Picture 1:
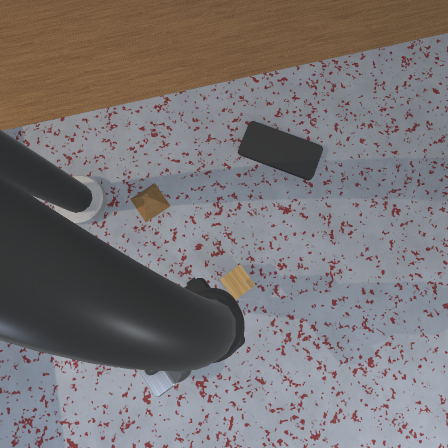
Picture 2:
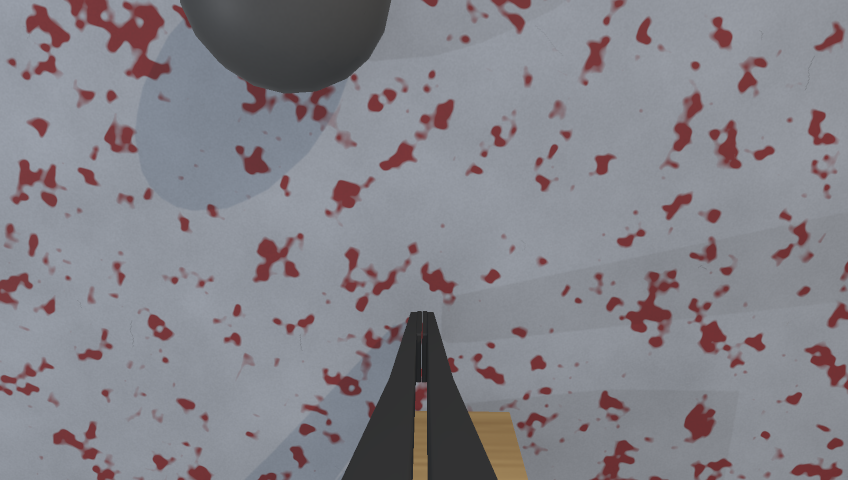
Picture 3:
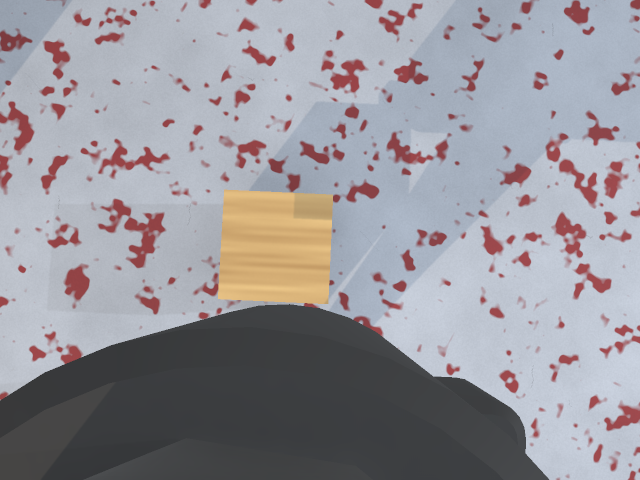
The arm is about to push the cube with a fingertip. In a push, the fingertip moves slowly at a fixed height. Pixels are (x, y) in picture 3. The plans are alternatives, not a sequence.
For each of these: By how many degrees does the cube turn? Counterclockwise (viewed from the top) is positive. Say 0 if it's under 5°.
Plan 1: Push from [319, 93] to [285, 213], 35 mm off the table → 0
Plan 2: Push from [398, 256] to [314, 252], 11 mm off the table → 0
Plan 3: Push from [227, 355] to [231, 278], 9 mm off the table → -23
